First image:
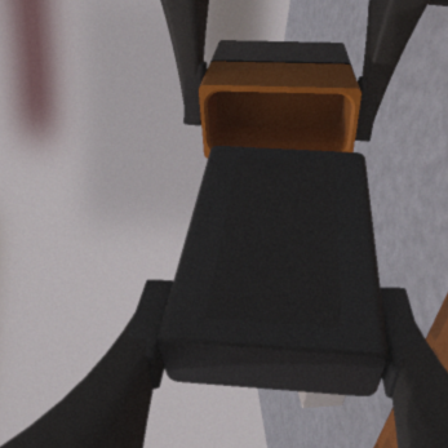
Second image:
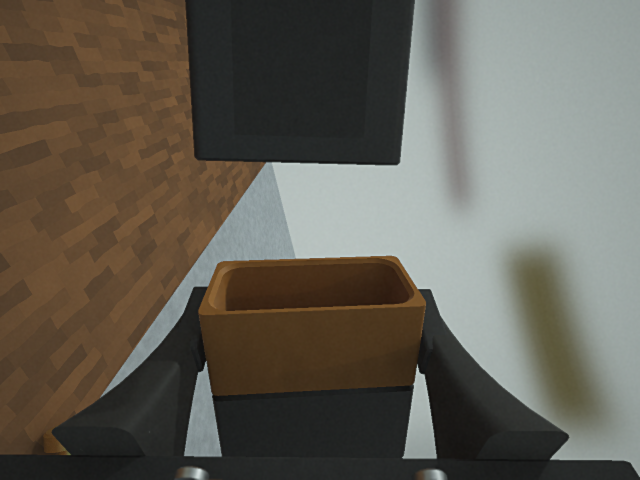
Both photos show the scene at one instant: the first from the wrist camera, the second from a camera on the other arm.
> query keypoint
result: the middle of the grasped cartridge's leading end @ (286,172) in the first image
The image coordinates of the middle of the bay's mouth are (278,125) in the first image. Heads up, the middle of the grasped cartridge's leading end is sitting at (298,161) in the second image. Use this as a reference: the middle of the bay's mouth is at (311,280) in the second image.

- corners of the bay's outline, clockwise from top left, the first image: (205,91), (353,95), (346,157), (210,153)
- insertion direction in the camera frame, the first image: [0.04, -0.60, 0.80]
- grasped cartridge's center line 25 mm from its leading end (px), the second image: (300,32)
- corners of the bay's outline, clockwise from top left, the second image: (225,264), (390,259), (415,300), (209,309)
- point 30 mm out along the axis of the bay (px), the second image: (310,160)
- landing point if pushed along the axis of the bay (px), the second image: (301,281)
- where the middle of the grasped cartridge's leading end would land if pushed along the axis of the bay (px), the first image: (286,126)
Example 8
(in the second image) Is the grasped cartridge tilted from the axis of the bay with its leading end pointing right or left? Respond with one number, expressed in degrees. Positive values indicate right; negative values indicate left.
-2
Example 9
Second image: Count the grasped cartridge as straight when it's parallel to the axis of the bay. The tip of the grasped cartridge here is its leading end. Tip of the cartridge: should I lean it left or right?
Right.
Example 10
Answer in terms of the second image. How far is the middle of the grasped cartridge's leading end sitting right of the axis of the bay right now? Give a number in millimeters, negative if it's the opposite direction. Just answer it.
-2.5
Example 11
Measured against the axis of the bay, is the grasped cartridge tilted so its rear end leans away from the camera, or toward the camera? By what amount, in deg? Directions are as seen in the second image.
away, 8°
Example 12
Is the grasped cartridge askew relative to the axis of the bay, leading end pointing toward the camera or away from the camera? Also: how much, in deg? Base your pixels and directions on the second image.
toward, 8°
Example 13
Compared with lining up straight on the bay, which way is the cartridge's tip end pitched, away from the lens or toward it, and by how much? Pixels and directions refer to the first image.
Toward the lens, 8°
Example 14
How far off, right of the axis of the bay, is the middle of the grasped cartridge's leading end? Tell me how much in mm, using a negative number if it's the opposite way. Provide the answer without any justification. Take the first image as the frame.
+2.5
